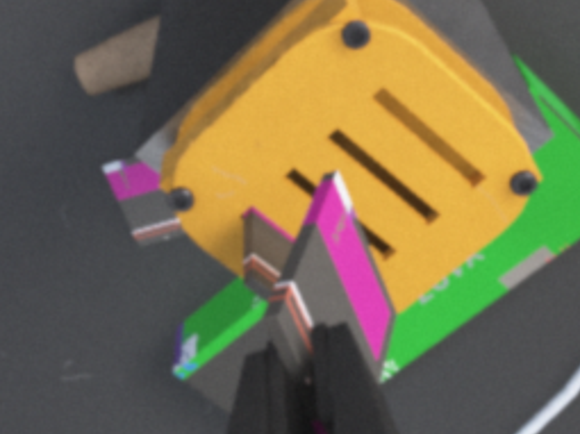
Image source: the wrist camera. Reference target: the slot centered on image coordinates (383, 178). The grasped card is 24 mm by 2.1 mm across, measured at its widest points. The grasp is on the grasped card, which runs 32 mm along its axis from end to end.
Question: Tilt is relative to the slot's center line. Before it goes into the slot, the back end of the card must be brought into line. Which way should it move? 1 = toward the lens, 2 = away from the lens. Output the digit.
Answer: 2

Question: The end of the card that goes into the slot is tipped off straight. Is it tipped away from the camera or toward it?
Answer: away

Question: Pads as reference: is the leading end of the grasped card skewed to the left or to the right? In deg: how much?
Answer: Right, 15.2°

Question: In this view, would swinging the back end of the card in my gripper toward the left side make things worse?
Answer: Yes

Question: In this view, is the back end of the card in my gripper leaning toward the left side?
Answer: Yes

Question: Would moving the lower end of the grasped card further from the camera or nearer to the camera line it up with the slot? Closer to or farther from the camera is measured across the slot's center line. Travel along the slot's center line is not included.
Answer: Further

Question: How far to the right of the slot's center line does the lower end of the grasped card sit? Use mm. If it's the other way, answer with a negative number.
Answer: -5.2

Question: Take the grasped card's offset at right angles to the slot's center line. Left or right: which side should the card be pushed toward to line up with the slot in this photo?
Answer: right

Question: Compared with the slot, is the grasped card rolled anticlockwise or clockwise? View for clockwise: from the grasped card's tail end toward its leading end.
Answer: Clockwise

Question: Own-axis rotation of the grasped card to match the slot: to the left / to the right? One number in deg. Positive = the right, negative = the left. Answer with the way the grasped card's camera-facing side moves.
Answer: -23.8
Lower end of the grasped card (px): (361, 244)
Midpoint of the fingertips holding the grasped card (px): (315, 370)
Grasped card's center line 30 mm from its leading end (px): (313, 391)
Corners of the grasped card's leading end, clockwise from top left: (323, 172), (337, 169), (397, 312), (383, 315)
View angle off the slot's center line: 32.5°
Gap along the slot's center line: 30.2 mm
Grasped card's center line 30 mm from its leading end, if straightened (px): (388, 399)
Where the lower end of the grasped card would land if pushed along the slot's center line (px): (342, 137)
